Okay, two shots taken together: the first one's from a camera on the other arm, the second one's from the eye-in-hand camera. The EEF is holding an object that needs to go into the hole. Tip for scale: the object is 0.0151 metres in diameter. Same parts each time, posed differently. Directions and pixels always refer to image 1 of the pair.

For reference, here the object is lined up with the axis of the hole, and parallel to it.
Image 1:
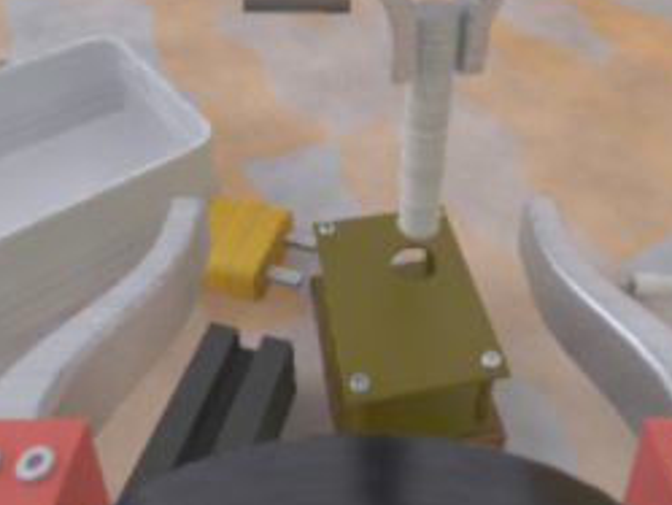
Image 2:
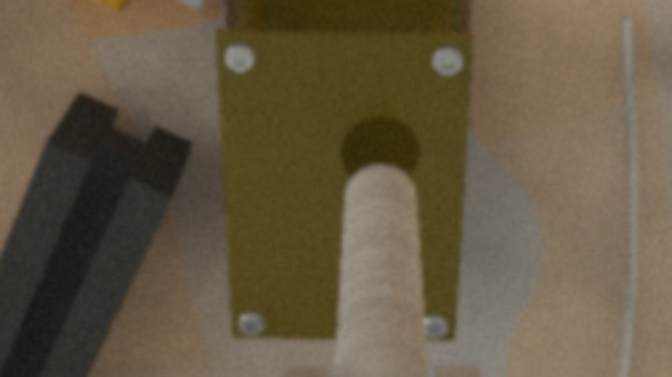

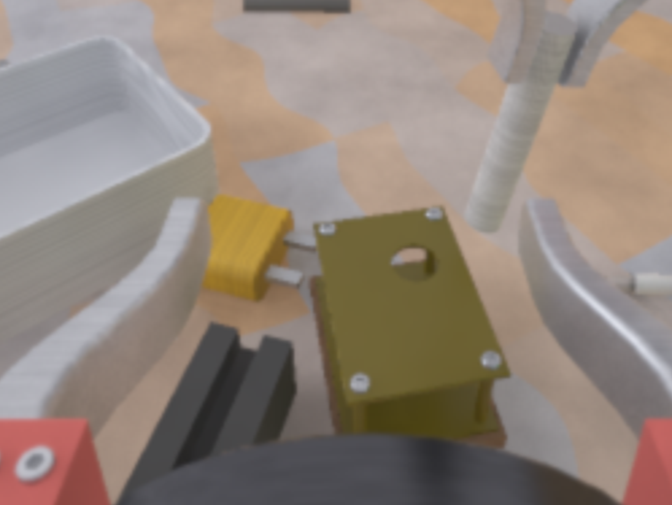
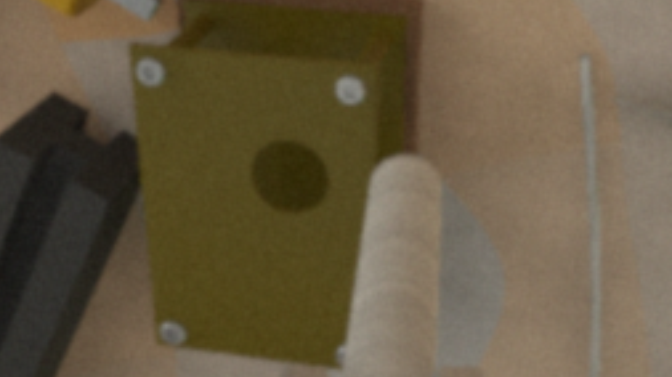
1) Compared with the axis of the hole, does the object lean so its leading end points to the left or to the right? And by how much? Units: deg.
8 degrees left

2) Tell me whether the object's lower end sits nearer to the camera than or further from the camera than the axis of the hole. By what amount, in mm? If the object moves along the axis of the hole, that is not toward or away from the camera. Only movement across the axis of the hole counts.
17 mm further
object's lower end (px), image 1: x=483, y=218
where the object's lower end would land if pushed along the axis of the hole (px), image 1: x=479, y=239

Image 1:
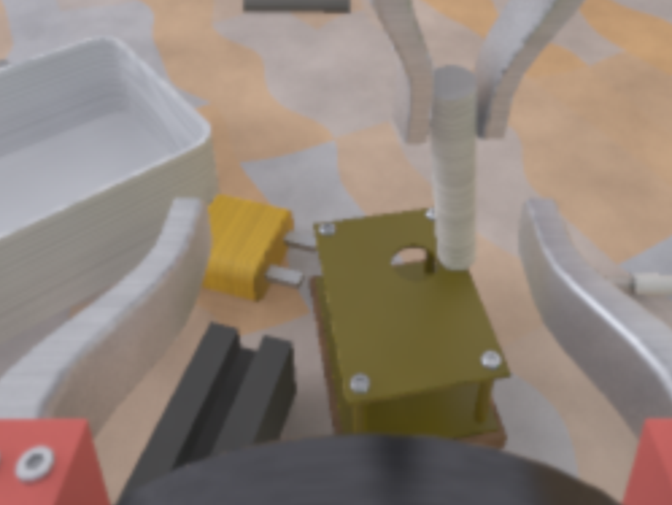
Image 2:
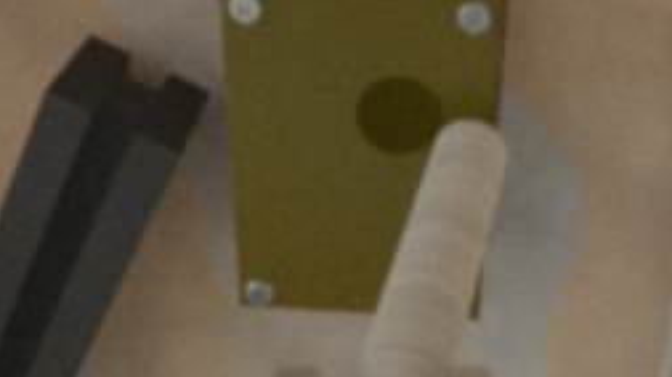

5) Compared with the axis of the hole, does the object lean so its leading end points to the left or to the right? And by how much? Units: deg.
6 degrees right
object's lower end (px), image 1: x=457, y=253
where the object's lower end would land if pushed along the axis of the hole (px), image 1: x=455, y=264

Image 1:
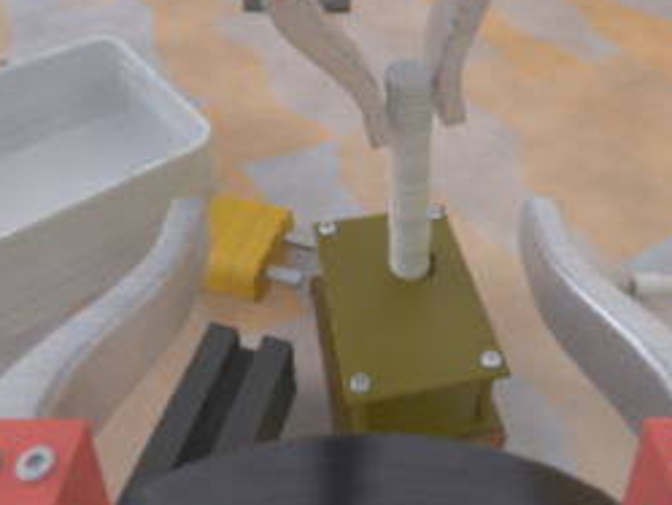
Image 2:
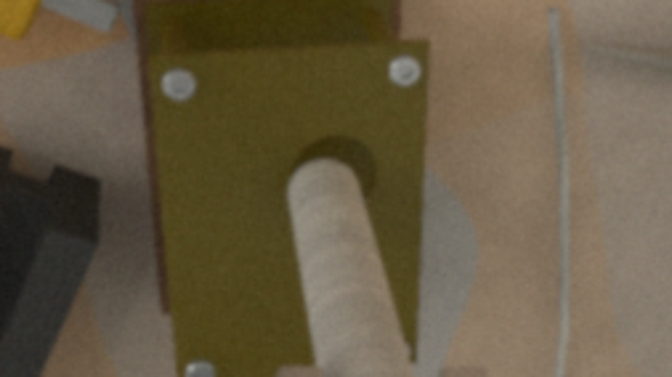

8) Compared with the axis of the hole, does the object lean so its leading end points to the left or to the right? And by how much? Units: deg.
3 degrees right

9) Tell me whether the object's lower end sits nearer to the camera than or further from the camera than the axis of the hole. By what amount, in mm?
3 mm nearer
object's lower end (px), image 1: x=409, y=263
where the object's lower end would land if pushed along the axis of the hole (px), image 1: x=409, y=268
